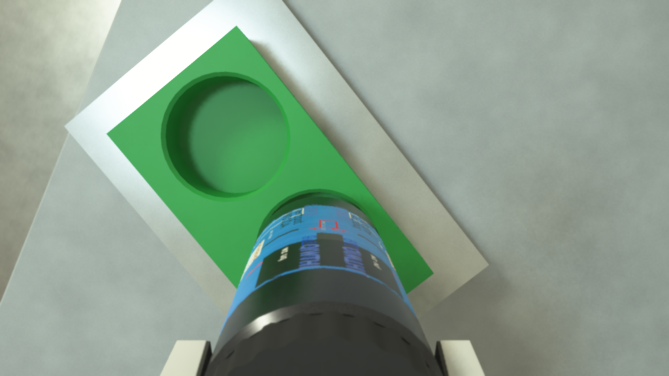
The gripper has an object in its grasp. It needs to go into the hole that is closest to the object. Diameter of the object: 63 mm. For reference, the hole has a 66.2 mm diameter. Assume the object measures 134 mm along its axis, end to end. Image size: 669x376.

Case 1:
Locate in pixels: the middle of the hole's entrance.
[318, 251]
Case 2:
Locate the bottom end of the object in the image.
[319, 259]
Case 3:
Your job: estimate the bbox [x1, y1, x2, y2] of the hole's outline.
[259, 192, 378, 309]
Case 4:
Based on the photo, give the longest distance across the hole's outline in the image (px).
119 px
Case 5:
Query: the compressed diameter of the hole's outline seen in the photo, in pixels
116 px
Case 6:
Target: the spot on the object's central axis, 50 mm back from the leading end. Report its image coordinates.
[320, 302]
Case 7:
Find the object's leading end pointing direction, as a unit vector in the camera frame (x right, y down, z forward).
[-0.04, -0.19, 0.98]
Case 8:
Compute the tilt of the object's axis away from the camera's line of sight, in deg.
19°
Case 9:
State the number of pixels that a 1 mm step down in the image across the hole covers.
1.8
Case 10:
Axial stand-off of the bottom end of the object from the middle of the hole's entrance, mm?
Hard to tell when looking along the axis: about 15 to 44 mm. A side view would help.
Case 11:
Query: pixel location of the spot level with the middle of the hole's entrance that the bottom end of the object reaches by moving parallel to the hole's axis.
[320, 243]
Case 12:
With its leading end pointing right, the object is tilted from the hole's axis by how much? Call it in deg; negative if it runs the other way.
-2
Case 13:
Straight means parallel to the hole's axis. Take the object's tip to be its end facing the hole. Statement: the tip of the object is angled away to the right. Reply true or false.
false
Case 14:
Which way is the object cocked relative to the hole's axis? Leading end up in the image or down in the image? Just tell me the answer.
Up
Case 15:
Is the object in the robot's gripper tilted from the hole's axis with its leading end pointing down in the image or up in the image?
Up
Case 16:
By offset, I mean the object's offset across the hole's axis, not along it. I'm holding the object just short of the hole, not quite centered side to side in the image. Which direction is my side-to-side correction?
Leftward.
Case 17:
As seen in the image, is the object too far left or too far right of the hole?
Too far right
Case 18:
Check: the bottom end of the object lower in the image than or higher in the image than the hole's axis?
Higher
